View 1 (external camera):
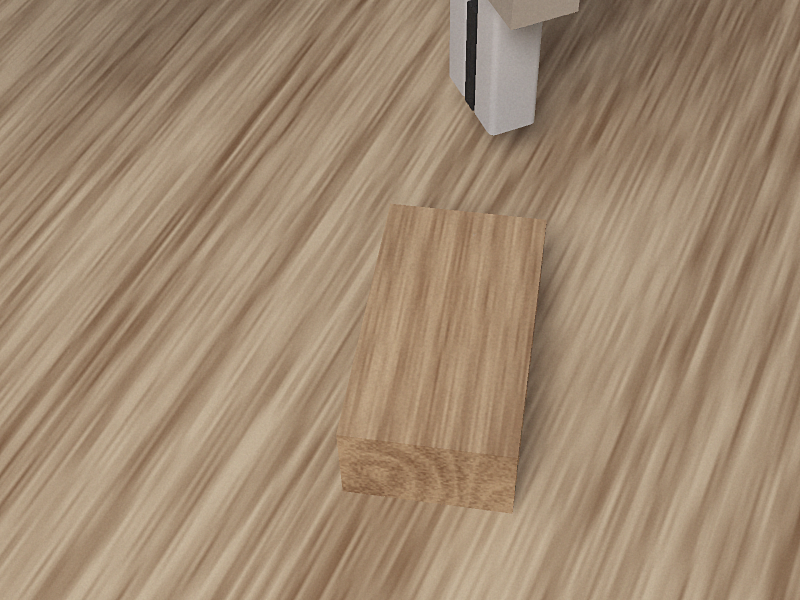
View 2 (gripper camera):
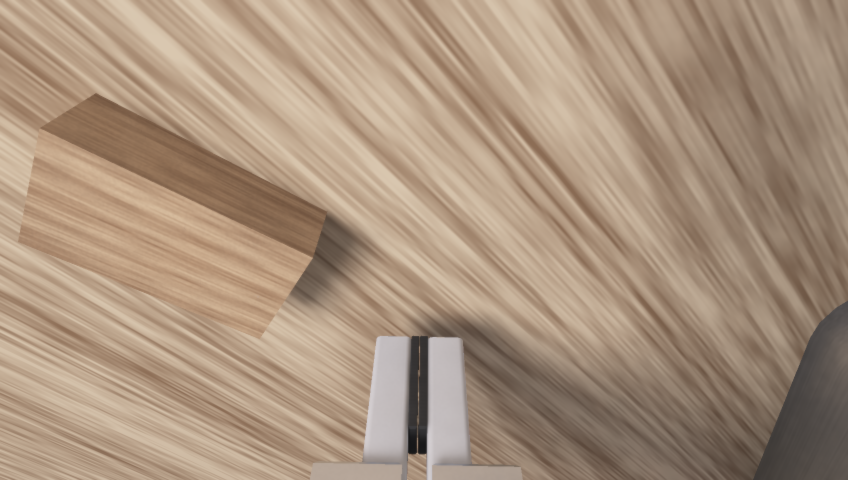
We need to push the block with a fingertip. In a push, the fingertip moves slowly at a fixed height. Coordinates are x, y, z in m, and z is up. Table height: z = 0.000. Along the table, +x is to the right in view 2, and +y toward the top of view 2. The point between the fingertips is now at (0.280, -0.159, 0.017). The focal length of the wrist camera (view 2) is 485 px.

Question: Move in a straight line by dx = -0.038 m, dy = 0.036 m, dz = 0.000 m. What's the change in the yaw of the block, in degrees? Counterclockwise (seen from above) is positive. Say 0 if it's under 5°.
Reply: 10

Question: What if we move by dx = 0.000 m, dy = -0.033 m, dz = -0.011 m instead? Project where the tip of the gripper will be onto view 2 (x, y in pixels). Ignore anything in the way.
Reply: (420, 386)
